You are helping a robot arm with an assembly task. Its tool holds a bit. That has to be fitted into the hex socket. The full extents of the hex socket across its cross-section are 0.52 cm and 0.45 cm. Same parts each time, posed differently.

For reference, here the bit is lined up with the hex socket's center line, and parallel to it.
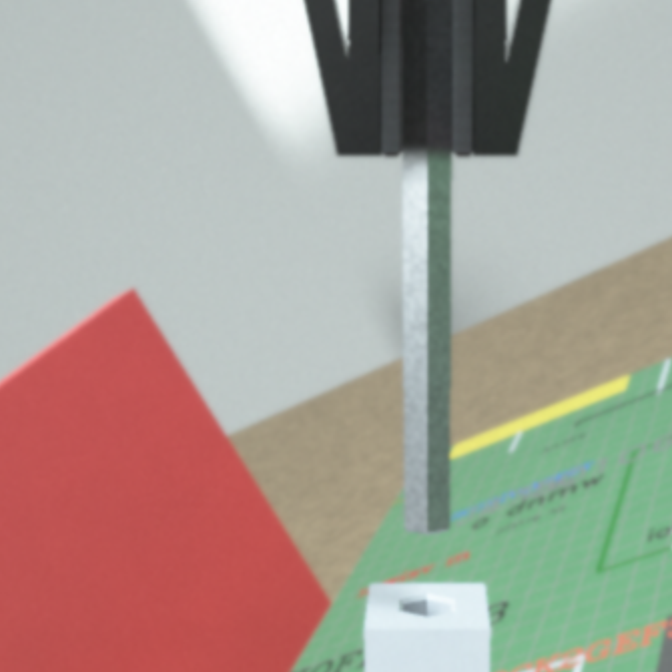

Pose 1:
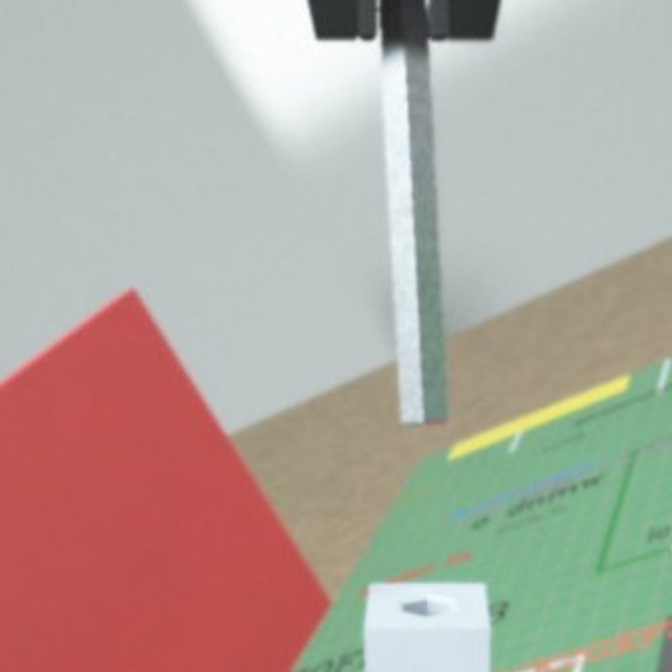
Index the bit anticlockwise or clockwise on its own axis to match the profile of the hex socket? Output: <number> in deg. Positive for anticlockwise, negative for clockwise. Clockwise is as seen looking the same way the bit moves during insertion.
3

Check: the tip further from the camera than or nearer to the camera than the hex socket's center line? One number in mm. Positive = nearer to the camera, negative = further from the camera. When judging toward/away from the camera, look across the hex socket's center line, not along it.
-1.9

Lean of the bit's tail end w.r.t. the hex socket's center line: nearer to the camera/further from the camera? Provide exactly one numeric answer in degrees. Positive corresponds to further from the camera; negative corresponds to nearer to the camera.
7

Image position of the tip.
[425, 422]

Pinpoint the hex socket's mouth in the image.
[427, 605]

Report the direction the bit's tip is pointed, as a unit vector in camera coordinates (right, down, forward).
[0.05, 0.99, 0.15]

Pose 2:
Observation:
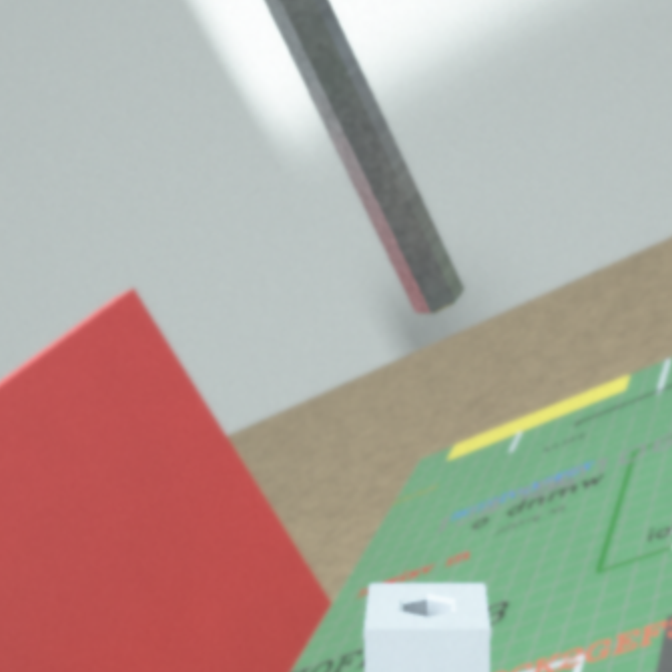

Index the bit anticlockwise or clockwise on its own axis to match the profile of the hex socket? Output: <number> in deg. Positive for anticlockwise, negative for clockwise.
24

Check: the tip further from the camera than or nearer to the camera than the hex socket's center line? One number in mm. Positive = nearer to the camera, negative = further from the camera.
-0.2

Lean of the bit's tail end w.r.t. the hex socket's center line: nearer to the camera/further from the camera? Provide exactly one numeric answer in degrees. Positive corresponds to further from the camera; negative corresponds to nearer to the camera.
-11

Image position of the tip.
[441, 303]

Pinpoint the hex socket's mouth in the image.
[427, 605]

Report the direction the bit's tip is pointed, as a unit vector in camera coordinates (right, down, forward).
[0.42, 0.81, 0.41]

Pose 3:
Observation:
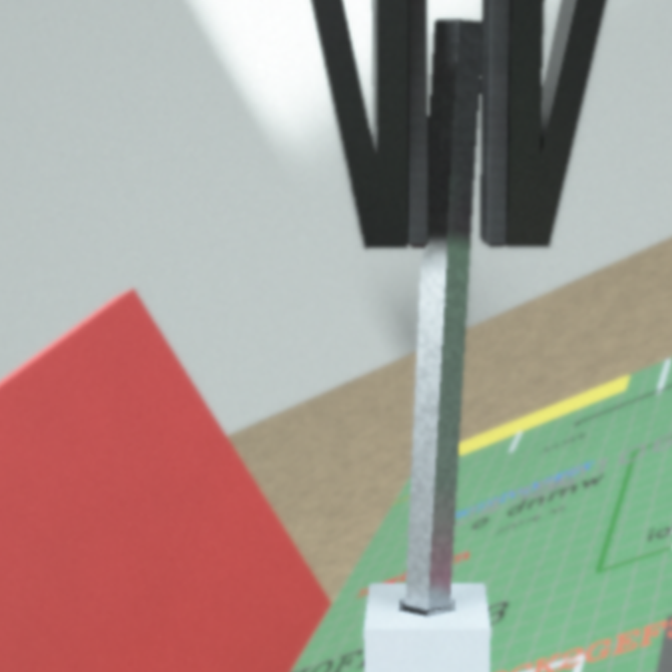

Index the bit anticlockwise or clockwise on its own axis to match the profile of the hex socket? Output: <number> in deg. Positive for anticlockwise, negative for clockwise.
0

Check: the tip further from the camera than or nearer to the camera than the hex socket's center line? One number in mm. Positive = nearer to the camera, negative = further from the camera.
0.2

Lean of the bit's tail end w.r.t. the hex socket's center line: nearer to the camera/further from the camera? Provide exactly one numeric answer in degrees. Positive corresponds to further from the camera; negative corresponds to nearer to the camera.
0

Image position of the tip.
[427, 603]

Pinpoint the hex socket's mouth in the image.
[427, 605]

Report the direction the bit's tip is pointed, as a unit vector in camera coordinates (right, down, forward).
[-0.05, 0.96, 0.27]

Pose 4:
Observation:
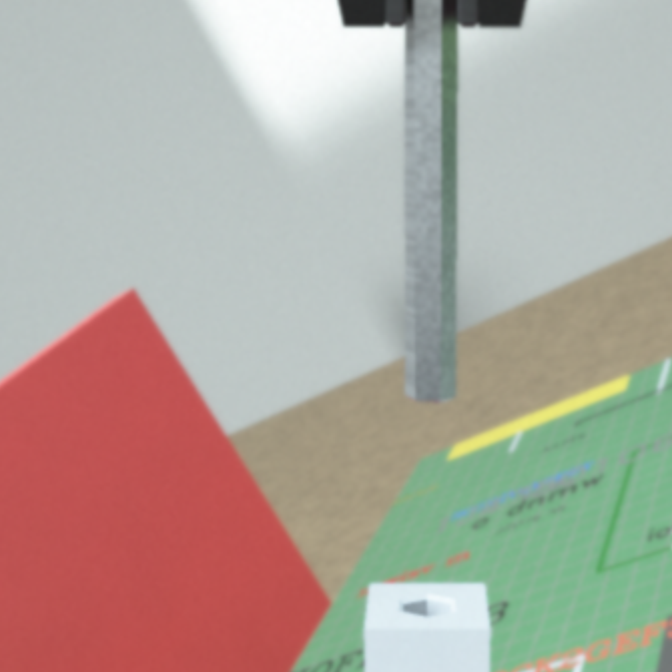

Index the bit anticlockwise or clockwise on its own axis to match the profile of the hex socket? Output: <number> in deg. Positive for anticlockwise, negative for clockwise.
-22

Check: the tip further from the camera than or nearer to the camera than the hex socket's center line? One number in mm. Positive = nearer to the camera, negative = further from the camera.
-6.1

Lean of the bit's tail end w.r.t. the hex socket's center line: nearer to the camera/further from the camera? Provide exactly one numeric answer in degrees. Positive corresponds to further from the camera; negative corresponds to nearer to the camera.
0

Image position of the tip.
[430, 398]

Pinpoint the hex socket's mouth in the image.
[427, 605]

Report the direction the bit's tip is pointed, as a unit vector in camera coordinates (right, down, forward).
[0.00, 0.96, 0.27]
